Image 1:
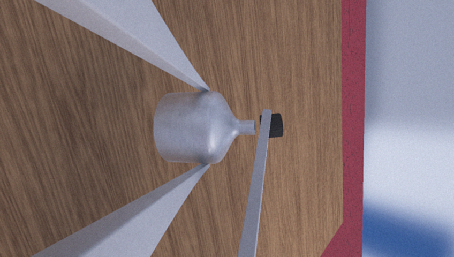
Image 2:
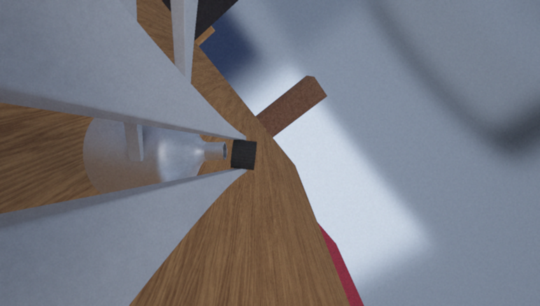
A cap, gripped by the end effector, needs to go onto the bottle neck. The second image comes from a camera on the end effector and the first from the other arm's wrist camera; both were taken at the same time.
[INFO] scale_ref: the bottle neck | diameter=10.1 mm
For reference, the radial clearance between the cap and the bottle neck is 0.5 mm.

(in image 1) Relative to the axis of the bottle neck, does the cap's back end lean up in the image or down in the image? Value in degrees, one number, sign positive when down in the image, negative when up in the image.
-6
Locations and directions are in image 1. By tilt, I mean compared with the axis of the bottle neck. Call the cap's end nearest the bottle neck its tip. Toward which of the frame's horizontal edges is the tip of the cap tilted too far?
Toward the bottom edge
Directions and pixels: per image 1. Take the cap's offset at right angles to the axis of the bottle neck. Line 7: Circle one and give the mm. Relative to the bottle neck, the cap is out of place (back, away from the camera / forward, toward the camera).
Back, away from the camera, 1.5 mm
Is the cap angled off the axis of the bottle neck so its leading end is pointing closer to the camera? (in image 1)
yes
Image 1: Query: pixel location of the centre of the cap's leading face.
(261, 126)
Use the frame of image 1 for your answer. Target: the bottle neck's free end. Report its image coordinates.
(255, 127)
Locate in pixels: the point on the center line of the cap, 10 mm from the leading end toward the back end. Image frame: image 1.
(276, 125)
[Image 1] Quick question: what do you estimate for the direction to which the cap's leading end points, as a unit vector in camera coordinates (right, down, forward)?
[-0.99, 0.11, 0.07]
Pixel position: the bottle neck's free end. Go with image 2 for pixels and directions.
(224, 150)
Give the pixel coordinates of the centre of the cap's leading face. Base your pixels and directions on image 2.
(232, 153)
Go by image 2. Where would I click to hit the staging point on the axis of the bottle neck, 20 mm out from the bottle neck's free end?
(260, 150)
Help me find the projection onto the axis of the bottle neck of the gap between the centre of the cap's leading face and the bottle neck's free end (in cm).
0.41 cm
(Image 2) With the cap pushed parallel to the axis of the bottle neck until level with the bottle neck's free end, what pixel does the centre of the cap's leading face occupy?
(225, 153)
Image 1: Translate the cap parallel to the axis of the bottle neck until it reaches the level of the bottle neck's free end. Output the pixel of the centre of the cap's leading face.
(255, 126)
